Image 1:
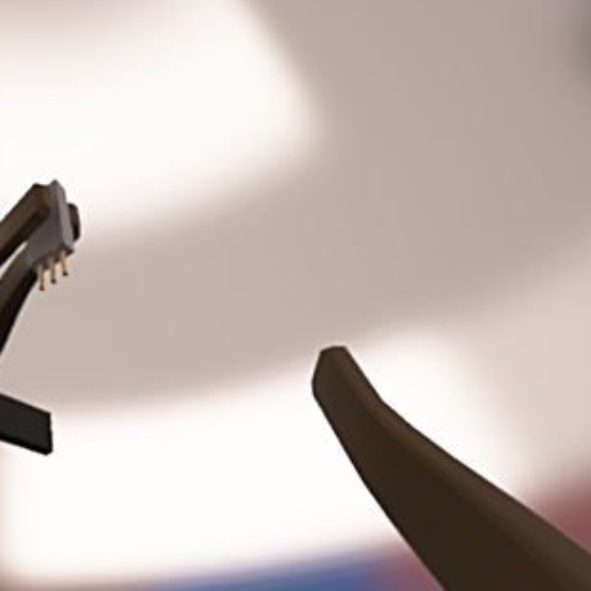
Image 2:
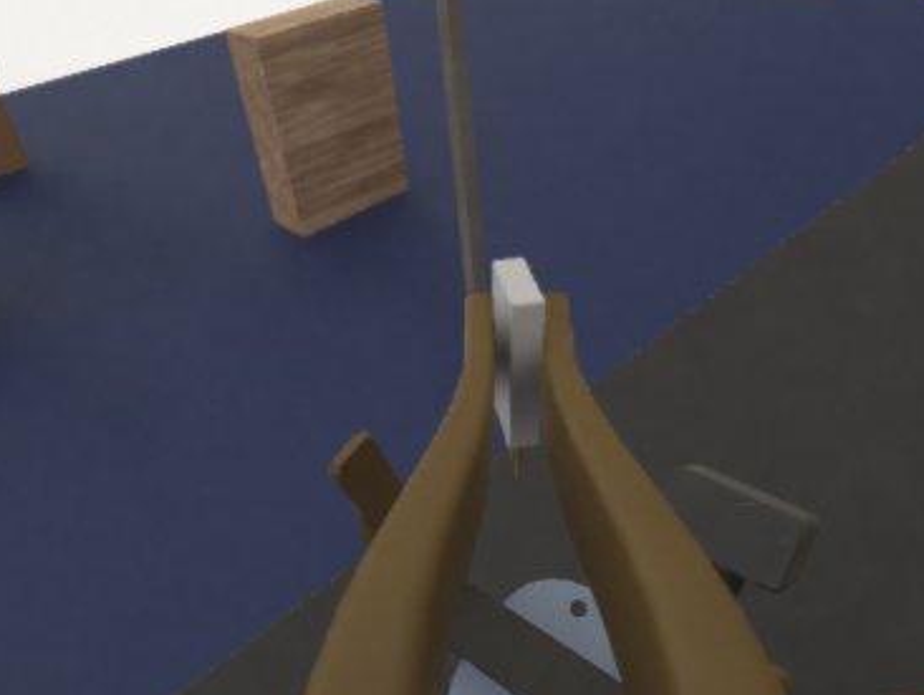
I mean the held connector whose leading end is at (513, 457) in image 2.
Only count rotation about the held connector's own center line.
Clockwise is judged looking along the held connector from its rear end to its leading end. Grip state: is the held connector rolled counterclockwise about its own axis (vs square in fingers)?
yes
